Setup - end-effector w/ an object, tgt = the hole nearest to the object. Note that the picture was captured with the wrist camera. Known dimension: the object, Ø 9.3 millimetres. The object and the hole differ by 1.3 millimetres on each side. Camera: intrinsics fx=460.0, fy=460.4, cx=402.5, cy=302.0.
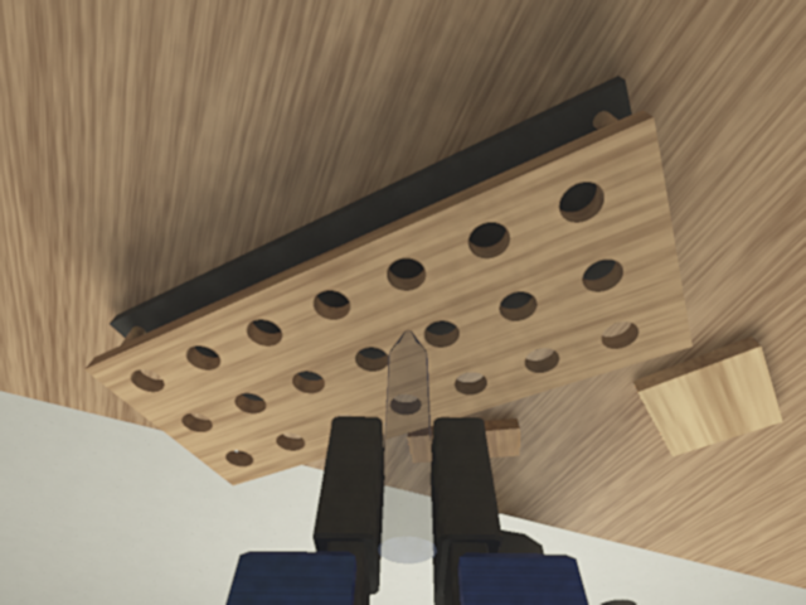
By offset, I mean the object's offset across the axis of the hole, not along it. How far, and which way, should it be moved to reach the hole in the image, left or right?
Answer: 1 mm left

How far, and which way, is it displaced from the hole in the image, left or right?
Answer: 1 mm right

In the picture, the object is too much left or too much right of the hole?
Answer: Too much right
